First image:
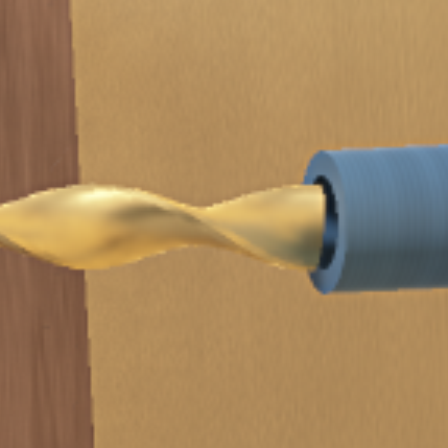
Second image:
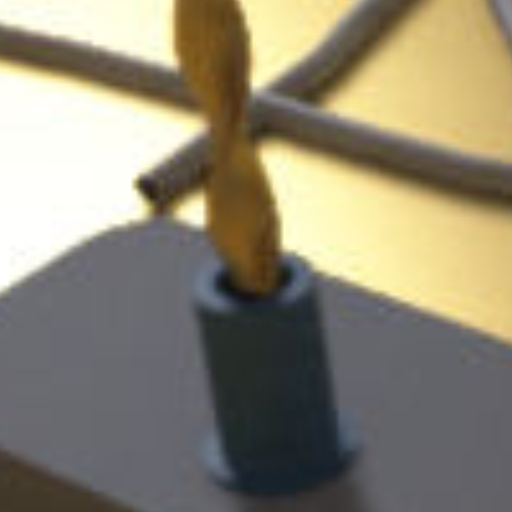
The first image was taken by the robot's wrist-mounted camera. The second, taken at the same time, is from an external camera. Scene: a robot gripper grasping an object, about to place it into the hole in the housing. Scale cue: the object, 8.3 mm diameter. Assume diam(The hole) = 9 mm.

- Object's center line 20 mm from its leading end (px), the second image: (223, 113)
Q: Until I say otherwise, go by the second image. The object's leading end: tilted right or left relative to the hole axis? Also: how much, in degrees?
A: 0 degrees
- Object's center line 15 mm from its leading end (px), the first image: (160, 227)
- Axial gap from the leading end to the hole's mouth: 0 mm
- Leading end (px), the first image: (317, 227)
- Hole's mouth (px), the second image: (253, 279)
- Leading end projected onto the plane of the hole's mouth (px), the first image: (320, 227)
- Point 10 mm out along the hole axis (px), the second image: (240, 200)
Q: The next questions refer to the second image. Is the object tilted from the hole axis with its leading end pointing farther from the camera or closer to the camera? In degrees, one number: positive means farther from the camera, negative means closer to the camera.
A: -3
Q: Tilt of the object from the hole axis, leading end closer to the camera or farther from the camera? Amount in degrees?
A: 3 degrees closer
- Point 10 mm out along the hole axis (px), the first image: (216, 227)
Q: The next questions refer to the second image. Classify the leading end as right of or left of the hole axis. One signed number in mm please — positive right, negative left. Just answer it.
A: 0
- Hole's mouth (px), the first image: (322, 222)
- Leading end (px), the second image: (252, 279)
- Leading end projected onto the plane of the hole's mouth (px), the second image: (253, 282)
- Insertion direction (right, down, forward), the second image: [0.06, 0.78, 0.62]
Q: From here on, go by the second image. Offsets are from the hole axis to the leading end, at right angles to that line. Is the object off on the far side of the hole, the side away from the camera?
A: No
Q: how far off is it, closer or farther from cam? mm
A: closer, 1 mm
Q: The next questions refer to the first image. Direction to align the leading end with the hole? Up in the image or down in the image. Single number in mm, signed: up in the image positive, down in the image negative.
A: 0
